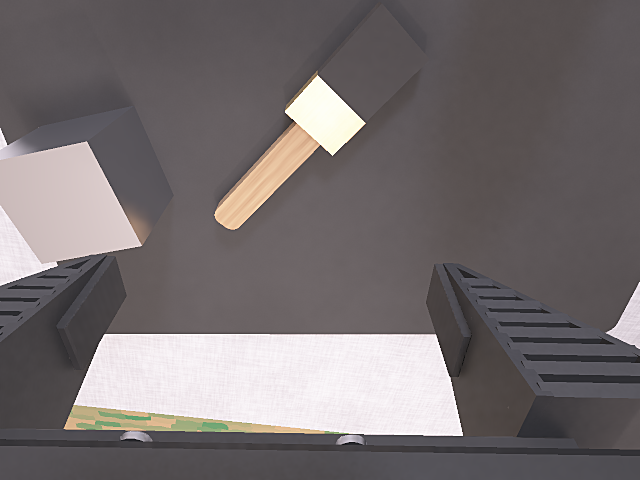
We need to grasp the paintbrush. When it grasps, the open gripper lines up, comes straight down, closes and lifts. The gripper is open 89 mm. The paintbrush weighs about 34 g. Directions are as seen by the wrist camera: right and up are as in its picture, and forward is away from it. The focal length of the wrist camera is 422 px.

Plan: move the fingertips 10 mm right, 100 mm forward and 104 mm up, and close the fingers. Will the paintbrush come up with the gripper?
No.

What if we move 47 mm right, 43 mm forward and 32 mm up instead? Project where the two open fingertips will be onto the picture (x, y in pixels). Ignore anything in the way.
[293, 184] and [519, 190]

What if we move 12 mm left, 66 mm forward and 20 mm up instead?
[165, 217] and [365, 222]
